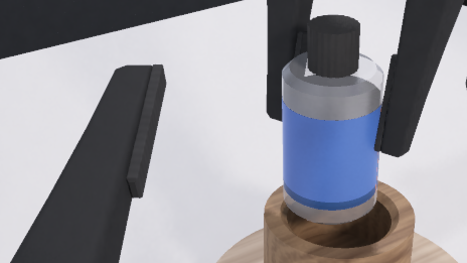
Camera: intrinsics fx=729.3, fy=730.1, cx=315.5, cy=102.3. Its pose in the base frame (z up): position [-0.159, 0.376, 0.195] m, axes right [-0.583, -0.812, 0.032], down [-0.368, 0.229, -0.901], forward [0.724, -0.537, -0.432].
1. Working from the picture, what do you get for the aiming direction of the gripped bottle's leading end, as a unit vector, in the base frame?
[0.03, -0.05, -1.00]
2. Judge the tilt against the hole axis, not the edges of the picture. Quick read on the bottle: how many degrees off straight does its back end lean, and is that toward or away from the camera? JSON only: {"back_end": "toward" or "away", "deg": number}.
{"back_end": "toward", "deg": 3}
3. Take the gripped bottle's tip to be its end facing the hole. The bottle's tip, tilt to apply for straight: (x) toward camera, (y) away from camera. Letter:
x
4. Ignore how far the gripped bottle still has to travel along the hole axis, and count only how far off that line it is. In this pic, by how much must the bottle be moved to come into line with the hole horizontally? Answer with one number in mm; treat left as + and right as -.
-3.0 mm
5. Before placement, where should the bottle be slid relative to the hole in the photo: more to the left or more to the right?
It should be slid more to the right.
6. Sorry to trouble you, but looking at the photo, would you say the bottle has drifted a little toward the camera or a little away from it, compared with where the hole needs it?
away
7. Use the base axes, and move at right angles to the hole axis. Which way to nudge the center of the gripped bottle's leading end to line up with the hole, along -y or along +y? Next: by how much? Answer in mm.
1.0 mm -y
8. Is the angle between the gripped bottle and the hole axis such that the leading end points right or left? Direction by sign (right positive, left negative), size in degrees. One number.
+1
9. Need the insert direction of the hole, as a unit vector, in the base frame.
[0.00, 0.00, -1.00]
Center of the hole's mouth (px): [339, 211]
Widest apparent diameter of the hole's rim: 105 px
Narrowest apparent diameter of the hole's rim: 59 px
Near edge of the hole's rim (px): [338, 243]
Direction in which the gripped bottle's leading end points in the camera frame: [-0.01, 0.88, 0.48]
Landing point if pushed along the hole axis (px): [329, 207]
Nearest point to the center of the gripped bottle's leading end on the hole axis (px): [339, 204]
